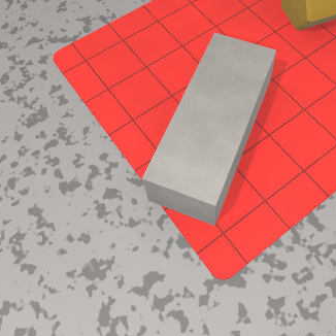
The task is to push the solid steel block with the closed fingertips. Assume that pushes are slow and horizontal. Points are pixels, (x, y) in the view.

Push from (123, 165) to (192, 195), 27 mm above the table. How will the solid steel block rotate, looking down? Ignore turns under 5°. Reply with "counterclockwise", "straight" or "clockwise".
counterclockwise
